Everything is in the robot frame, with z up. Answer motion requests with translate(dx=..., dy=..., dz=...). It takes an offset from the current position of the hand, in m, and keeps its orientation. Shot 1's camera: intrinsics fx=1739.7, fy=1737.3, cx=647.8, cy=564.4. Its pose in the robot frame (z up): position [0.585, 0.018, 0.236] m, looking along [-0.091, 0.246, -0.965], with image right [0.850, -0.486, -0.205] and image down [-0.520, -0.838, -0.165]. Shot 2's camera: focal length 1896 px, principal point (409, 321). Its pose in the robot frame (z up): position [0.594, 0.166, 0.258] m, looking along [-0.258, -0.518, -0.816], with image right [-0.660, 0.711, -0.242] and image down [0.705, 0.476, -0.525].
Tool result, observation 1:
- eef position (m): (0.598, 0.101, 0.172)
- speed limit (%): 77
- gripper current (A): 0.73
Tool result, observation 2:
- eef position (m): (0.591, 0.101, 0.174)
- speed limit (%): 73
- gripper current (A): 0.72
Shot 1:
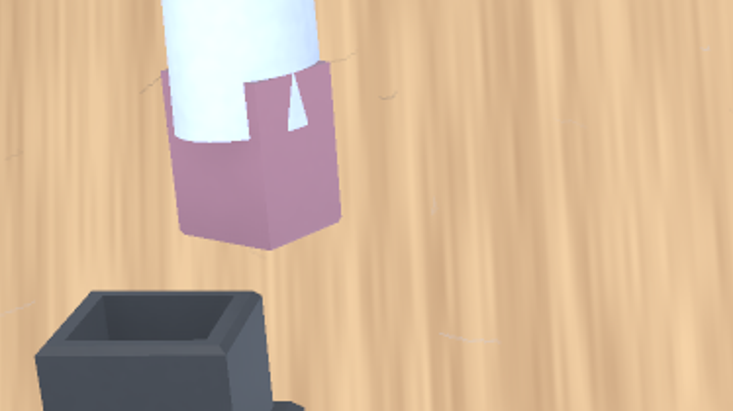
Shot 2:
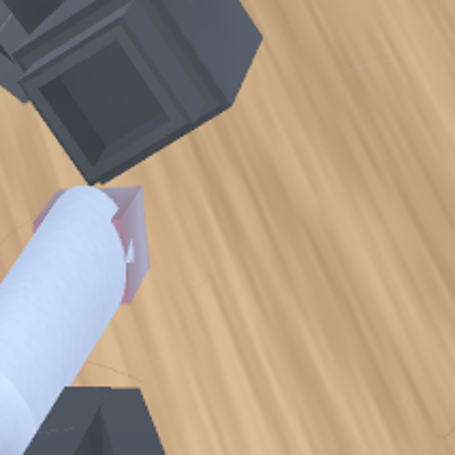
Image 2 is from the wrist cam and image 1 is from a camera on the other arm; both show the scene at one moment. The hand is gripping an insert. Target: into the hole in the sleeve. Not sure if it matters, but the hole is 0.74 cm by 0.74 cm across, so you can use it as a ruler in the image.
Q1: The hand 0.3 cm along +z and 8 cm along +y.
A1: translate(dx=0.000, dy=0.080, dz=0.003)

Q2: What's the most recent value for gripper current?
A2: 0.72 A

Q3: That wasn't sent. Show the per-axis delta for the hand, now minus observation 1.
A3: (-0.007, 0.000, 0.002)
